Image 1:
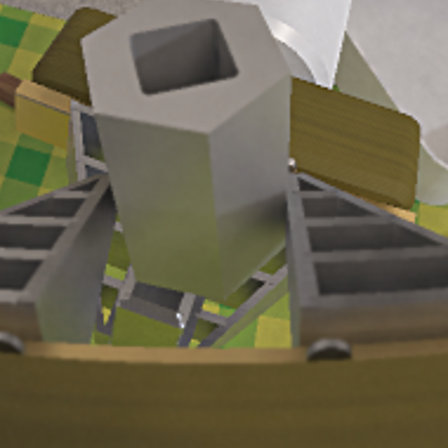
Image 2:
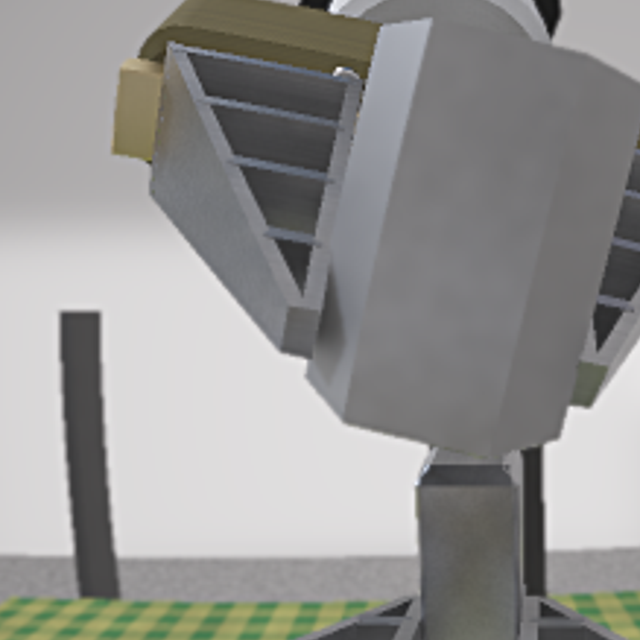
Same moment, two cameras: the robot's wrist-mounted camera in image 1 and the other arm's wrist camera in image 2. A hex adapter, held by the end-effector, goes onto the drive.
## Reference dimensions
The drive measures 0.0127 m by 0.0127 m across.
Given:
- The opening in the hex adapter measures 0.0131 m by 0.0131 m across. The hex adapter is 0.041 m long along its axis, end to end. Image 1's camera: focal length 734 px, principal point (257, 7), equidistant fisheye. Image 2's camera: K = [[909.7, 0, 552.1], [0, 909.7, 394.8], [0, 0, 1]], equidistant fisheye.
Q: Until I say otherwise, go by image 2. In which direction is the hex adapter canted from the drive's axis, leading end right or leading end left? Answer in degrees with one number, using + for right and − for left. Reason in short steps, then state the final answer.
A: Leading end at (430, 410)
30 mm back along its center line: (491, 149)
If it were straight, that would be at (424, 142)
The difference has a component of 66.4 px right
At about 9.23 px/mm, that's 66.4 / 9.23 = 7.2 mm
Its rear end leans asin(7.2 / 30) = 14° that way, so its leading end points left
Final answer: -14
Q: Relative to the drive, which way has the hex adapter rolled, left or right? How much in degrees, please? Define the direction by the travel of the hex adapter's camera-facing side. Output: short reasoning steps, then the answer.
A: Across its leading end, its midline runs from (321, 401) to (529, 419)
Matched to the drive, that would run from (320, 383) to (542, 437)
So it's rolled about 30° right
Final answer: 30 degrees right
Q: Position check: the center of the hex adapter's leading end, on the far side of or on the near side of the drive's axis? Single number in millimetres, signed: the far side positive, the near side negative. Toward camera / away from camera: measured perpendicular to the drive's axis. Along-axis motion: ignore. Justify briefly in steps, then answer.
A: Image 2: leading end at (430, 410), drive at (469, 454)
Image 1: leading end at (201, 230), drive at (161, 283)
Let g be the gap along the axis, d the offset away from image 2's camera, and s the offset to the right in image 2
s ≈ -4.5 mm
In image 2 it looks 5.0 mm out along the axis: 0.95 g + 0.3 d + 0.01 s = 5.0
In image 1 it looks 10.9 mm out along the axis: 0.48 g - 0.88 d - 0.02 s = 10.9
Solving: g = 7.8 mm, d = -8.0 mm
Final answer: -8.0
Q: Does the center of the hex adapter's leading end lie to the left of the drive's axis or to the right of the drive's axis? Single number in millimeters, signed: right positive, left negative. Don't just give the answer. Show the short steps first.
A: Leading end at (430, 410), drive at (469, 454)
Gap along the axis ≈ 7.9 mm
Pushed straight on, it lands at (433, 476)
Its miss has a component of 37.4 px left
Scale that way ≈ 8.31 px/mm
Offset = 37.4 / 8.31 = 4.5 mm
Final answer: -4.5
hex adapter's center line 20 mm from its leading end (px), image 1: (192, 155)
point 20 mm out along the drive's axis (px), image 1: (177, 224)
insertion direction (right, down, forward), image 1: [-0.22, 0.75, 0.62]
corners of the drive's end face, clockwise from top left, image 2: (433, 441), (513, 441), (510, 467), (422, 467)
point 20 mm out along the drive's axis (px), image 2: (466, 294)
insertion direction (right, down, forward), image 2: [0.00, 0.97, 0.24]
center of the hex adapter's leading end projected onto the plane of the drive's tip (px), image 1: (194, 252)
